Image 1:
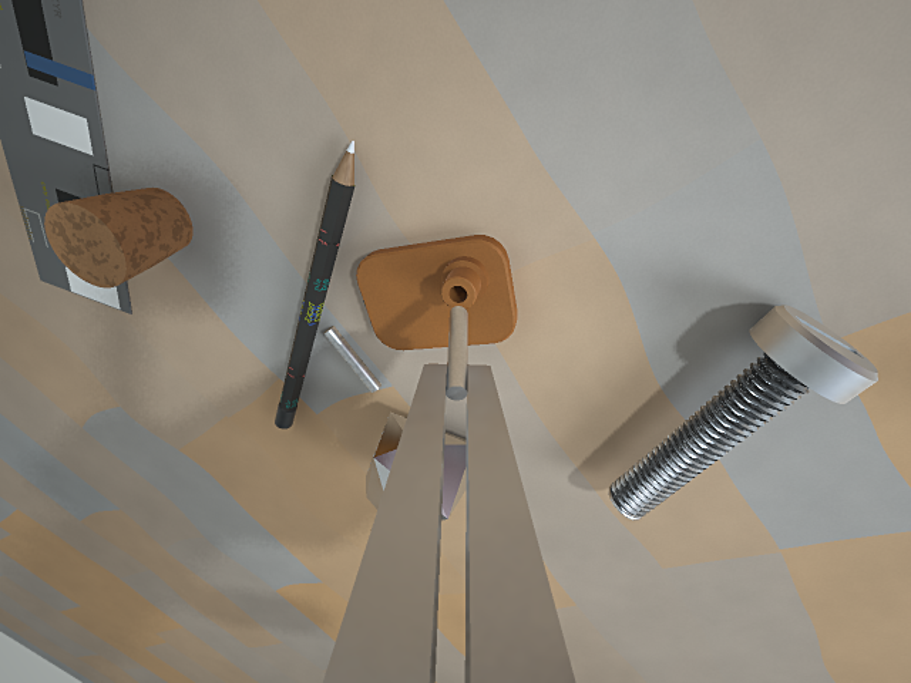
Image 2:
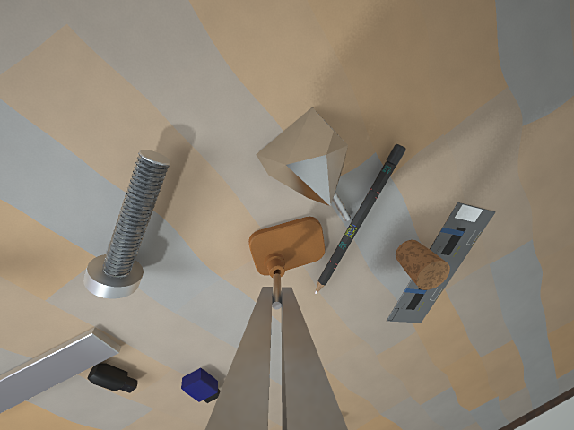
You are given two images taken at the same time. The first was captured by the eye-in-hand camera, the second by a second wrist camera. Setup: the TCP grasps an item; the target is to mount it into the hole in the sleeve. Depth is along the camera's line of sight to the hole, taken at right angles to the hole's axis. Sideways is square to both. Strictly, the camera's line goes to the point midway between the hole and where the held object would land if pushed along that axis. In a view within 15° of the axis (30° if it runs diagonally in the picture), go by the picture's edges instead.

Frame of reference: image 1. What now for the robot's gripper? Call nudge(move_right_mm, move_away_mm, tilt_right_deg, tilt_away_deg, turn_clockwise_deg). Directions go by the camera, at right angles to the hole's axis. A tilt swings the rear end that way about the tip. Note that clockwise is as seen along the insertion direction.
nudge(-2.6, -1.7, -14, -5, 0)
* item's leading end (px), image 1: [458, 313]
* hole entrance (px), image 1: [458, 294]
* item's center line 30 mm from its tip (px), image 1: [456, 387]
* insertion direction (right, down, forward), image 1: [0.22, -0.51, 0.84]
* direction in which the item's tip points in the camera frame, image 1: [0.02, -0.66, 0.75]
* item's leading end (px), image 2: [276, 277]
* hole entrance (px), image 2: [277, 272]
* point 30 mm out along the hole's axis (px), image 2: [286, 303]
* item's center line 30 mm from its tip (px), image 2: [276, 303]
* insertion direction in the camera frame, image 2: [-0.22, -0.46, 0.86]
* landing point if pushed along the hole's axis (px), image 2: [274, 270]
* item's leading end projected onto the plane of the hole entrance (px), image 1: [463, 302]
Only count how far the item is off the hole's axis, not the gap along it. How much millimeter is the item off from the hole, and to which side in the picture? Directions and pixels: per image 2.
1.1 mm to the left
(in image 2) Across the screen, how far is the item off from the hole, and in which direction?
1.1 mm to the left
